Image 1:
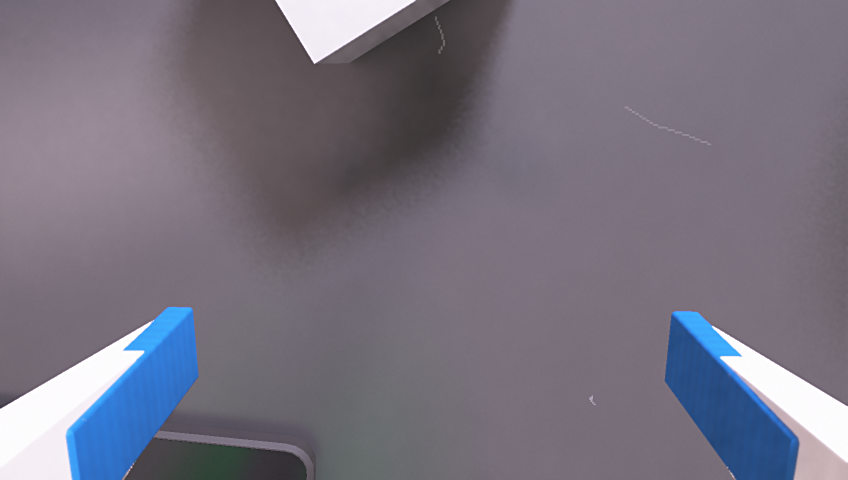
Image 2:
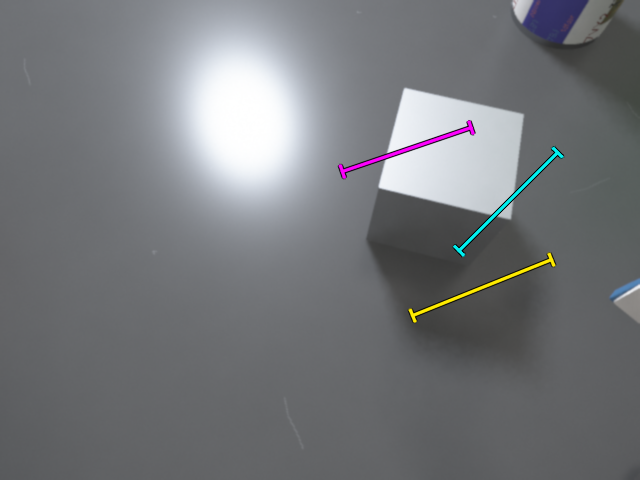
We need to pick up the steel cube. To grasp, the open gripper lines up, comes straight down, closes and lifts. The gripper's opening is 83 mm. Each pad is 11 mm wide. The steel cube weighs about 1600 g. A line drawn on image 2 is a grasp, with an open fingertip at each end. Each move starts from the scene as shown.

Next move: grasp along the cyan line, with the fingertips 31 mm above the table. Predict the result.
It slips out as the fingers close.

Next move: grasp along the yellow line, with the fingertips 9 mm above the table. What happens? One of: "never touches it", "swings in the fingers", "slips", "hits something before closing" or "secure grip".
never touches it
